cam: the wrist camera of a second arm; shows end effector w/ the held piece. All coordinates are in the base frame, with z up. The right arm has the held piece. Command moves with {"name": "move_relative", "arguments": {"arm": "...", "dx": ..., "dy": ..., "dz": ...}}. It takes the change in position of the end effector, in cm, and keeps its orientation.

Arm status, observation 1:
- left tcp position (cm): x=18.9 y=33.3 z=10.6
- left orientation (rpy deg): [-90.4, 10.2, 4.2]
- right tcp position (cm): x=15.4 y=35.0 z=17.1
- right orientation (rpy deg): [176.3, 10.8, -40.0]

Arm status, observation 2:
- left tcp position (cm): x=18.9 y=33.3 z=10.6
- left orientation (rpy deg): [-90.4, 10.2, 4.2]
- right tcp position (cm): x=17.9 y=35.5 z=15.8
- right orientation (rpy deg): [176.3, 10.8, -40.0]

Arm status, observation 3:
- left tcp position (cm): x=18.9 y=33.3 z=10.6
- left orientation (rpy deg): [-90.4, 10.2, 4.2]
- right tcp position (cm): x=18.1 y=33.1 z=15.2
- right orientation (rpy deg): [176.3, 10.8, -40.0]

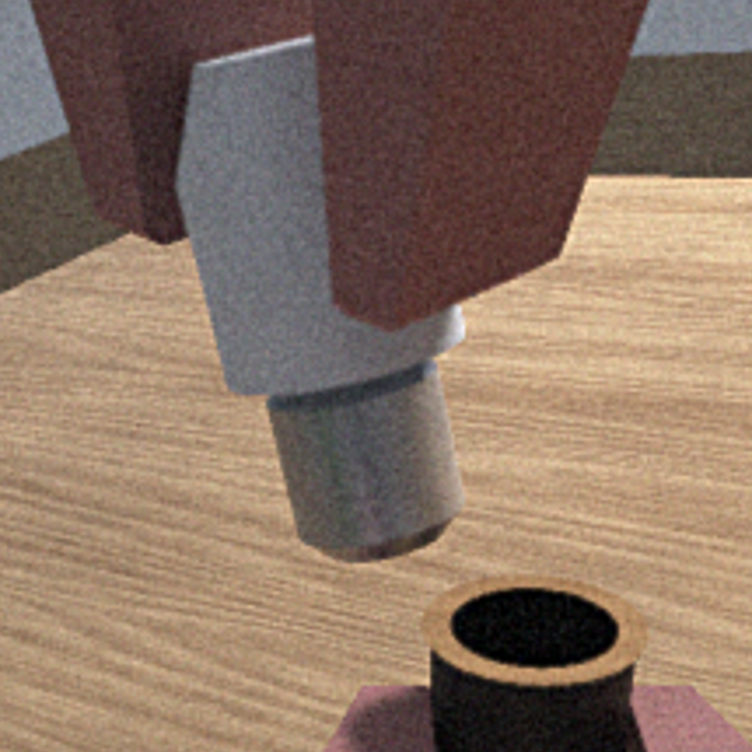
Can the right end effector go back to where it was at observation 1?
{"name": "move_relative", "arguments": {"arm": "right", "dx": -2.7, "dy": 1.9, "dz": 1.9}}
